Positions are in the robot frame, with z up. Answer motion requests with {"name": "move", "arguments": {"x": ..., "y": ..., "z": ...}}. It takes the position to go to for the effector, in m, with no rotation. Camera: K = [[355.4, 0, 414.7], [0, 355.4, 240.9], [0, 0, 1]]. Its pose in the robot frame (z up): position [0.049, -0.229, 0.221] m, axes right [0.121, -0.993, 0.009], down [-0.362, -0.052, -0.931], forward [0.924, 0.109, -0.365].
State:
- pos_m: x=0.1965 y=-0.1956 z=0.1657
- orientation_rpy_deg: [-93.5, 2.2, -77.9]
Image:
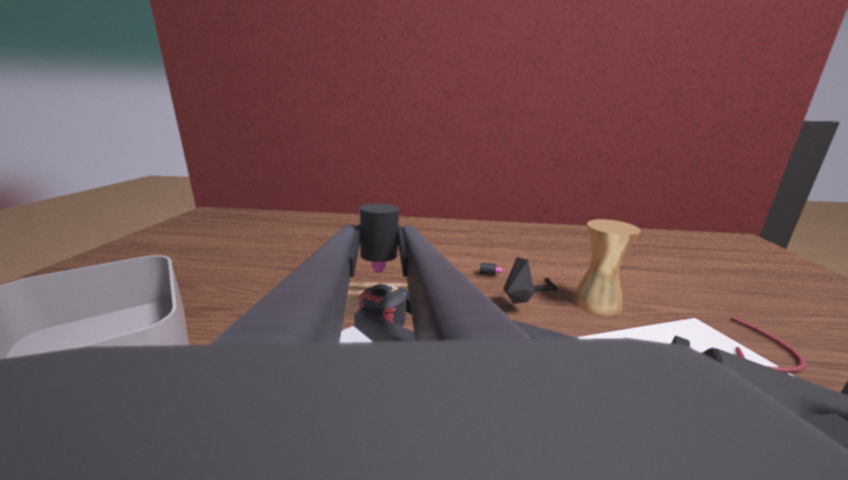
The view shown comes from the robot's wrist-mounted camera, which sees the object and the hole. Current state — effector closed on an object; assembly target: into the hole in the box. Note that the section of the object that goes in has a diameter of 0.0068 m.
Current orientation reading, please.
[-93.5, 2.2, -77.9]
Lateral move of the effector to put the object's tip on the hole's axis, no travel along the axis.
{"name": "move", "arguments": {"x": 0.1966, "y": -0.1960, "z": 0.1657}}
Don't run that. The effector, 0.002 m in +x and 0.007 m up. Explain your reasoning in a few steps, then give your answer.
Now at x=0.1965 y=-0.1956 z=0.1657
Move by x=0.0020 y=0.0000 z=0.0070
x: 0.1965 + 0.0020 = 0.1985
y: -0.1956 + 0.0000 = -0.1956
z: 0.1657 + 0.0070 = 0.1727
=> {"name": "move", "arguments": {"x": 0.1985, "y": -0.1956, "z": 0.1727}}
